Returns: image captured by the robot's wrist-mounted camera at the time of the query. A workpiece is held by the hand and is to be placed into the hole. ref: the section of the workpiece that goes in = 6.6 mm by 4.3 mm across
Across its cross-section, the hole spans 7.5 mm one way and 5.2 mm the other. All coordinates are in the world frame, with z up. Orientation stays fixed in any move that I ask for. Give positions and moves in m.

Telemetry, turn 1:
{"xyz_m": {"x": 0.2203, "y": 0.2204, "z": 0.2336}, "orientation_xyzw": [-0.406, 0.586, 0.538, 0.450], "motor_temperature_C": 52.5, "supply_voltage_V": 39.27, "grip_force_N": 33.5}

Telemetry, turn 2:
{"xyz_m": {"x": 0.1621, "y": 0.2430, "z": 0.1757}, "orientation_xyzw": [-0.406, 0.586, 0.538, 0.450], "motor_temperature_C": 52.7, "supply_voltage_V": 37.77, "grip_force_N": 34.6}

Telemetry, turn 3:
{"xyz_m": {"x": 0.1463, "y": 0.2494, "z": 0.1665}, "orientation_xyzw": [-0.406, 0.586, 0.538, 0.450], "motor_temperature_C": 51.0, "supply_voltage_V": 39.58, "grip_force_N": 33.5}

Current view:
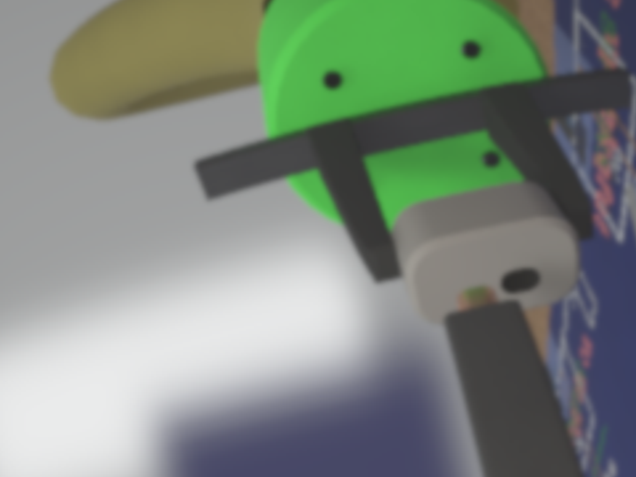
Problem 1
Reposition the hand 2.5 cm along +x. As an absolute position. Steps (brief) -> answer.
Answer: Now at {"x": 0.1463, "y": 0.2494, "z": 0.1665}
Move by {"x": 0.0250, "y": 0.0000, "z": 0.0000}
x: 0.1463 + 0.0250 = 0.1713
y: 0.2494 + 0.0000 = 0.2494
z: 0.1665 + 0.0000 = 0.1665
Final answer: {"x": 0.1713, "y": 0.2494, "z": 0.1665}
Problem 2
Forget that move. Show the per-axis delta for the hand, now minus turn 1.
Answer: {"x": -0.0740, "y": 0.0290, "z": -0.0671}
